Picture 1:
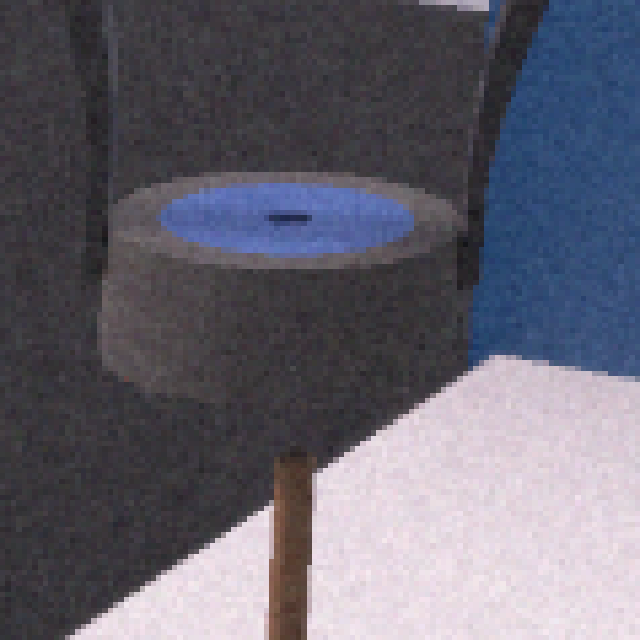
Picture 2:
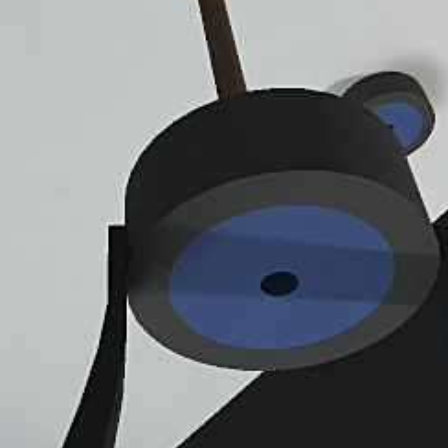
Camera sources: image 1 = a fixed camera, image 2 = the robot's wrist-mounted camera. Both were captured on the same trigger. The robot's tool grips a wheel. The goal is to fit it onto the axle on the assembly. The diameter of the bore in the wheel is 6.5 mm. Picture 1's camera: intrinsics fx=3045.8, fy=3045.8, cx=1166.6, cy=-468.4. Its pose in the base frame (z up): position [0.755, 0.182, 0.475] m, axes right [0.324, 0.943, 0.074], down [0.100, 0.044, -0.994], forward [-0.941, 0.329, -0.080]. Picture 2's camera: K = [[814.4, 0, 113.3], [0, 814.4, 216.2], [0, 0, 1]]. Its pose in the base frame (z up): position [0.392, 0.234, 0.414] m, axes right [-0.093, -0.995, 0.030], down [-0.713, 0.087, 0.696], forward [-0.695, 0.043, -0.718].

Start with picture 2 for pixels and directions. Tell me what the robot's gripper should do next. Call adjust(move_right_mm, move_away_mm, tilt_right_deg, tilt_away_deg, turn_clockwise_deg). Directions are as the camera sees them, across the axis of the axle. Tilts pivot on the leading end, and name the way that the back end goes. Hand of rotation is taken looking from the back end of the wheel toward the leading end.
adjust(-1.3, -8.6, 2, -1, 0)
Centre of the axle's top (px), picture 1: (296, 452)
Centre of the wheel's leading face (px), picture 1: (277, 351)
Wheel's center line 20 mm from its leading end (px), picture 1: (288, 222)
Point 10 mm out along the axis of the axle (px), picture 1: (299, 388)
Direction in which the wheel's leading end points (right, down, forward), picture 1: [-0.10, 0.99, 0.05]
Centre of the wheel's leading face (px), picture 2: (263, 198)
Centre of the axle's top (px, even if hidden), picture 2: (239, 122)
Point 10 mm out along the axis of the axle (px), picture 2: (246, 156)
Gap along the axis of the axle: 12.9 mm
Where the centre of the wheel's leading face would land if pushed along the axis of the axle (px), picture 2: (253, 154)
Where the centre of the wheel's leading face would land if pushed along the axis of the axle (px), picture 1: (273, 433)
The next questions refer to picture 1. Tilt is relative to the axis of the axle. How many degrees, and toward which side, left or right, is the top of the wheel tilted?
2 degrees, right
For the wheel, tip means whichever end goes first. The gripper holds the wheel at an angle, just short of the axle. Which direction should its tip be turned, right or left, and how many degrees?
Right, 2 degrees
